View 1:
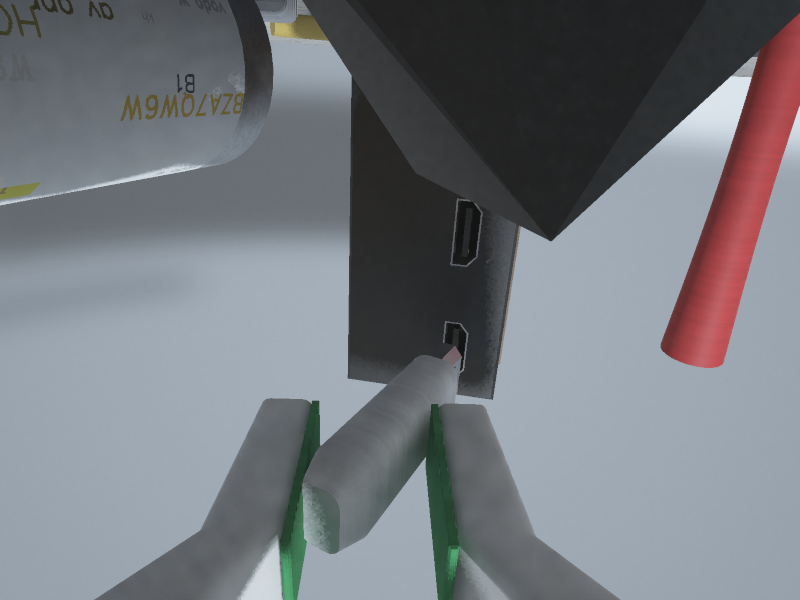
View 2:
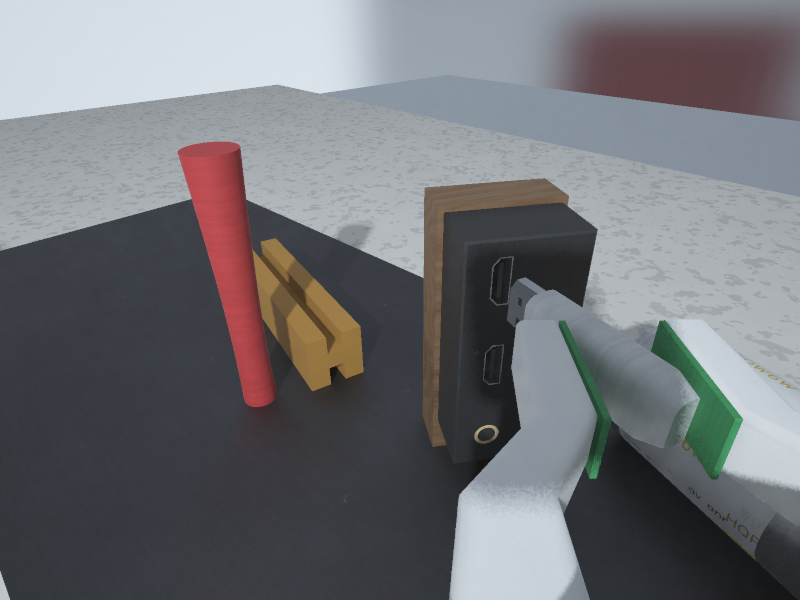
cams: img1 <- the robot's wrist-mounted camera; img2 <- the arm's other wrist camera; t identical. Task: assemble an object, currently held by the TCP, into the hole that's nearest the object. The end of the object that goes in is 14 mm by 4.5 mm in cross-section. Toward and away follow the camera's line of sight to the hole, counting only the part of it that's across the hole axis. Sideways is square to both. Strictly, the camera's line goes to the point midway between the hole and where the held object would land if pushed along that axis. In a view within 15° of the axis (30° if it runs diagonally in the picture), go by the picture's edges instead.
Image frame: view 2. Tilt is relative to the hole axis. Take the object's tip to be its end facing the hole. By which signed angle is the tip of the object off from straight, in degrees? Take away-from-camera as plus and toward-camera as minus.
-11°
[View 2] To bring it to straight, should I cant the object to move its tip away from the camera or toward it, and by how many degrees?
Tip away from the camera, 11°
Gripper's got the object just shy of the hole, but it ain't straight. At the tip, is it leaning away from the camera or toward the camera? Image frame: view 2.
Toward
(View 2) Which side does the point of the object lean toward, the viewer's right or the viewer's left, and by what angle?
The viewer's left, 14°
